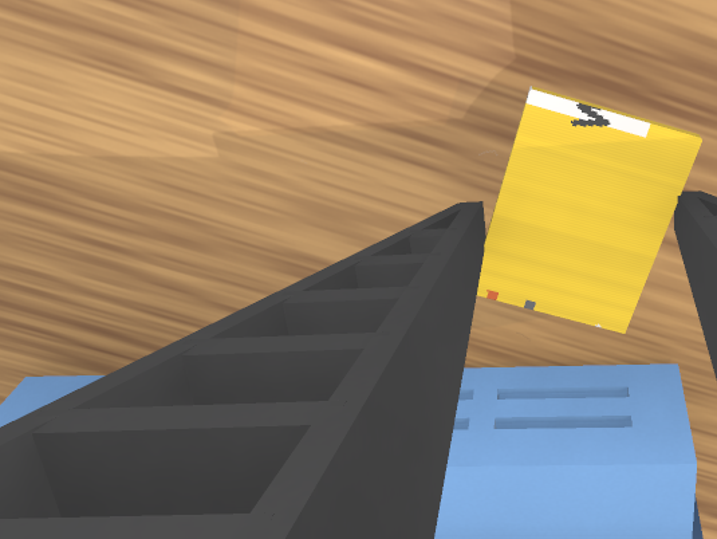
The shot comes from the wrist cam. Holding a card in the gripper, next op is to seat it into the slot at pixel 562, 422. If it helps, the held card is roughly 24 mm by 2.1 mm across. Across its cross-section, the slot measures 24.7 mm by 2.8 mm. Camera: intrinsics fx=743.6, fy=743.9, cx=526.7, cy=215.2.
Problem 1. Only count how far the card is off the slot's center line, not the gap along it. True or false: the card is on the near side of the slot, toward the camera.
True

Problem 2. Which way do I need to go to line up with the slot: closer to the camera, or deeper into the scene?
Deeper into the scene.

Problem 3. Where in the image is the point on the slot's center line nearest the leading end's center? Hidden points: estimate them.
[554, 280]

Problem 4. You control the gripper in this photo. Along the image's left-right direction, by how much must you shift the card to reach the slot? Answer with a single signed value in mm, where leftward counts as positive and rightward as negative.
-1.2 mm

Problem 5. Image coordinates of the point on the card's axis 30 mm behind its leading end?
[612, 126]

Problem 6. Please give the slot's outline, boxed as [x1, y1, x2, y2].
[493, 415, 632, 429]

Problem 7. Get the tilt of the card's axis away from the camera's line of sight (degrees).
61°

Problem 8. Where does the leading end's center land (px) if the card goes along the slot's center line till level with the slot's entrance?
[557, 456]

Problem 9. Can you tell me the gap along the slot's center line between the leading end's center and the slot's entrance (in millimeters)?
31.2 mm

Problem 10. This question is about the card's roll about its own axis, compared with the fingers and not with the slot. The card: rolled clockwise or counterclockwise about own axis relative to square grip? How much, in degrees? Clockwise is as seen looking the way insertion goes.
counterclockwise, 1°

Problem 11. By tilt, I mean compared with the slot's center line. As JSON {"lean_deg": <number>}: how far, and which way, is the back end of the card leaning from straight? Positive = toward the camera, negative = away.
{"lean_deg": -6}

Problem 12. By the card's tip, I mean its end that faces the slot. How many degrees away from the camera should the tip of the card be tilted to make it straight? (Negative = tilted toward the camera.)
6°

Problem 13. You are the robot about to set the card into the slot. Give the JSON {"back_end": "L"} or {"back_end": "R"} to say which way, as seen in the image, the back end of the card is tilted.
{"back_end": "R"}

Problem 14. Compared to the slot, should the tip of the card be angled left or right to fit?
Right.

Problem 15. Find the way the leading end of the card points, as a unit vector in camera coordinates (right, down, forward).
[-0.28, 0.88, 0.39]

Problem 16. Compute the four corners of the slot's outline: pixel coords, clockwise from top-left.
[495, 417], [631, 415], [632, 427], [493, 429]

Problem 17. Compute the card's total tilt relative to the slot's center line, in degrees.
21°
